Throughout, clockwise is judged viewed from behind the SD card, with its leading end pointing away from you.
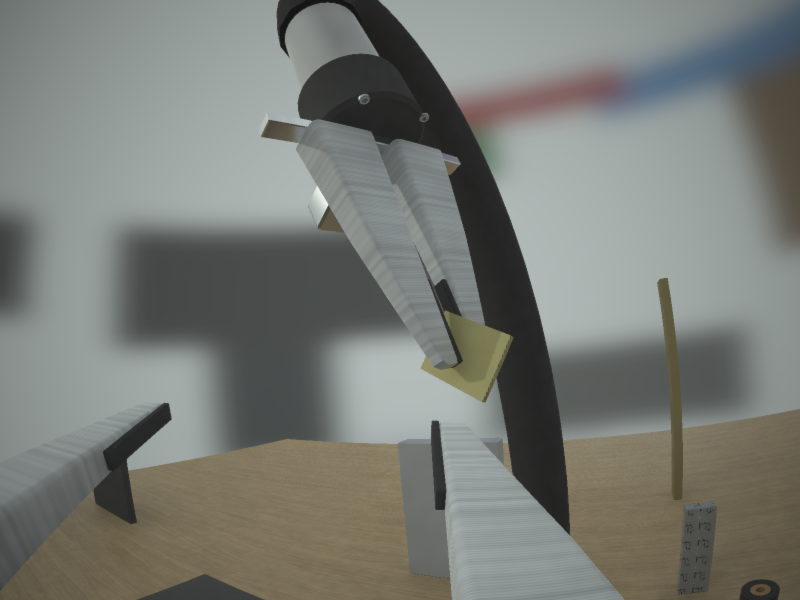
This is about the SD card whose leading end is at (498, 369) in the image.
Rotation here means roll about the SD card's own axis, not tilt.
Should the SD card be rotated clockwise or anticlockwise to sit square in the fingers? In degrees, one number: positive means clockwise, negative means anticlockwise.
19.6
